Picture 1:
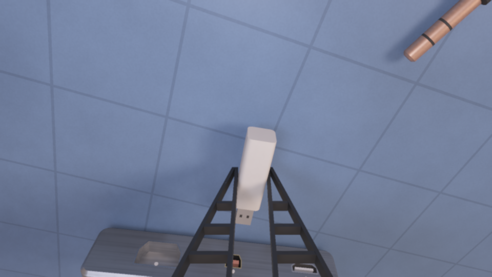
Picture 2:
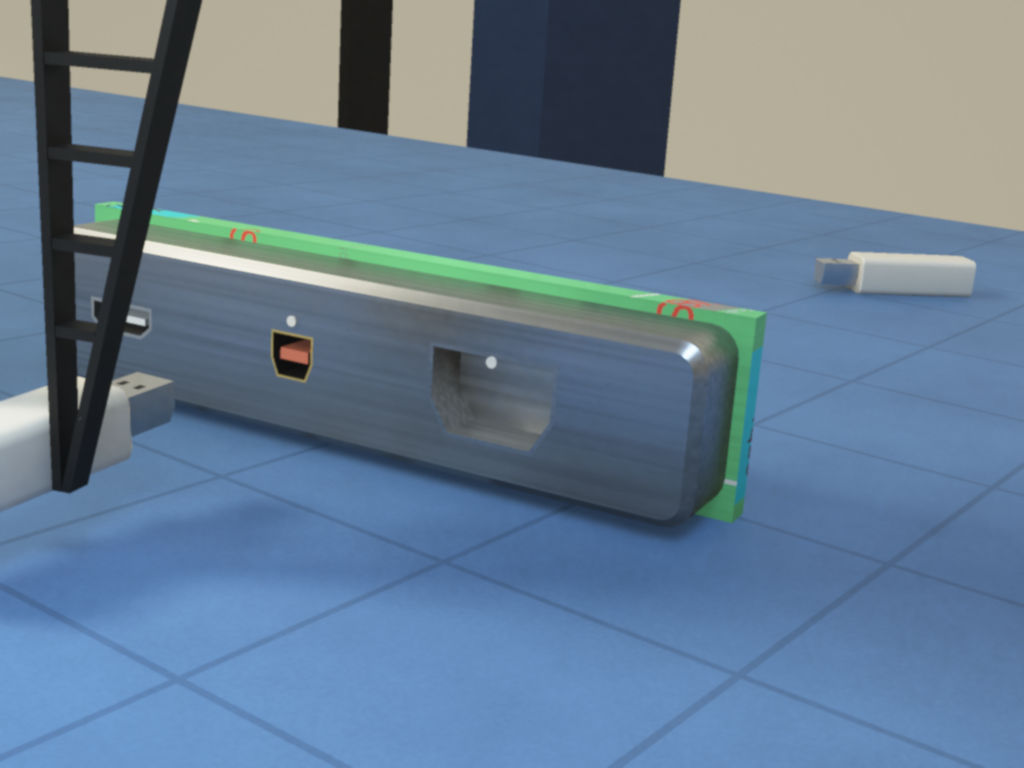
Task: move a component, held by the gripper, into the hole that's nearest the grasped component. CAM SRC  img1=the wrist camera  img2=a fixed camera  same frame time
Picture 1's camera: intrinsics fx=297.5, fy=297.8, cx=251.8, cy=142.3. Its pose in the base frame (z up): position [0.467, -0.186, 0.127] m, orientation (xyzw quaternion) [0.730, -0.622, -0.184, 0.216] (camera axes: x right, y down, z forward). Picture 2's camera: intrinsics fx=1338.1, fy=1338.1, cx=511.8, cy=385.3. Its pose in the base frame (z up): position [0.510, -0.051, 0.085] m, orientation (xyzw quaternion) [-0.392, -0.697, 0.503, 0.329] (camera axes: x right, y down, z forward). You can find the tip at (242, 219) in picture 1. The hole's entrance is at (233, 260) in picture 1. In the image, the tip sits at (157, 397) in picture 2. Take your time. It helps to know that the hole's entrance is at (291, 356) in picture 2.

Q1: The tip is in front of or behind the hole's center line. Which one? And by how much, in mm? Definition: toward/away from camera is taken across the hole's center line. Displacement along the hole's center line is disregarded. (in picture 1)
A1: 0.2 mm in front
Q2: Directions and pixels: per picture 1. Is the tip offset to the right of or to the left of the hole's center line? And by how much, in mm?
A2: 0.3 mm right
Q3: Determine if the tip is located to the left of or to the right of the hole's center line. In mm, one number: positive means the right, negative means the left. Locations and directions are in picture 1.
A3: 0.3
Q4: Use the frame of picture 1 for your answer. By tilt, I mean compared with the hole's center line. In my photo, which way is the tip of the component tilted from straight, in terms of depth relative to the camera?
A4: Toward the camera
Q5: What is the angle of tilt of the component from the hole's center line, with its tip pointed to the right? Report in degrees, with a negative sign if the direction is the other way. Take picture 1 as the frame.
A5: -1
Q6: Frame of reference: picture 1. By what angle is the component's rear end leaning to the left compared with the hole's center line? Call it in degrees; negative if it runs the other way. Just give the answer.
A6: -1
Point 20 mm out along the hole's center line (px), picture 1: (238, 238)
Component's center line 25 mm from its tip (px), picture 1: (251, 181)
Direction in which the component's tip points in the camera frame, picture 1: [-0.18, 0.85, 0.49]
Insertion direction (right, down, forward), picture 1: [-0.16, 0.83, 0.54]
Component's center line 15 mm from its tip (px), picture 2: (88, 422)
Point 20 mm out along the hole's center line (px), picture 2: (221, 379)
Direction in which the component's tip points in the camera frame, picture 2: [0.50, -0.26, 0.83]
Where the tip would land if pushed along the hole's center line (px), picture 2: (290, 354)
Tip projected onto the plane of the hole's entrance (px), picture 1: (234, 261)
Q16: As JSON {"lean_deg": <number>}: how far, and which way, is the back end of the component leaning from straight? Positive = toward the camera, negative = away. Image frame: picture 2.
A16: {"lean_deg": -2}
